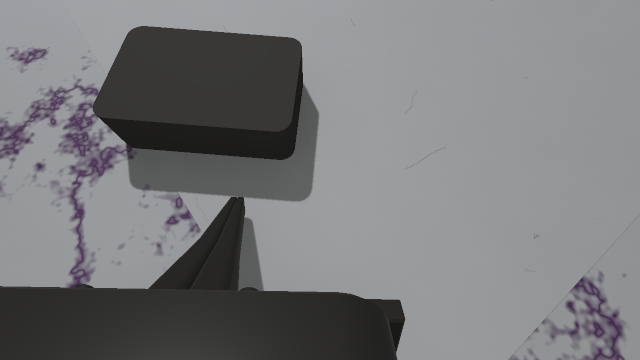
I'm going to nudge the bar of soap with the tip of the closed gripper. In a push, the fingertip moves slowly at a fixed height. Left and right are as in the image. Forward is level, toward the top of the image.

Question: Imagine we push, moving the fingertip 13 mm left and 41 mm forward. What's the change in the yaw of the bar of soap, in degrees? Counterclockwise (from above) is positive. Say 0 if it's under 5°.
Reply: 0
